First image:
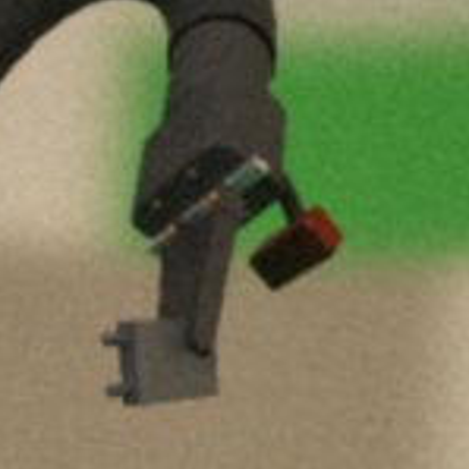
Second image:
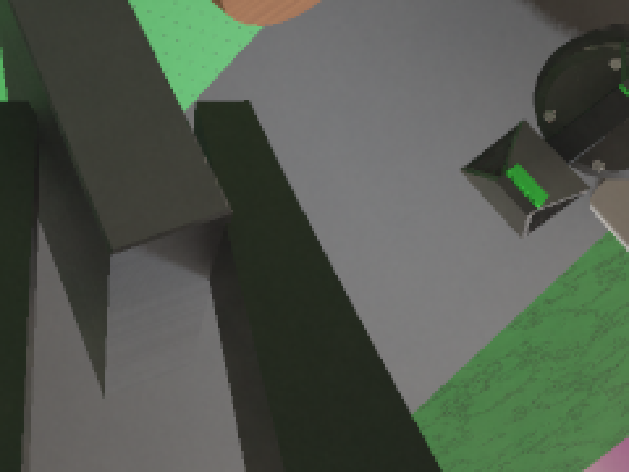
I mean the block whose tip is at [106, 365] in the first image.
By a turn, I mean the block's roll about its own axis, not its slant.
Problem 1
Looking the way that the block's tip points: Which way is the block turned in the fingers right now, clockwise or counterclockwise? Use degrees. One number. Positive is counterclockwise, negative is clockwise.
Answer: 20
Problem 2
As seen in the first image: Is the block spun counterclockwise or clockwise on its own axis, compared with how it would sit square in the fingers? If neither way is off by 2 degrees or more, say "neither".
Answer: clockwise
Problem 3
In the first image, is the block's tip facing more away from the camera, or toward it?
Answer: toward
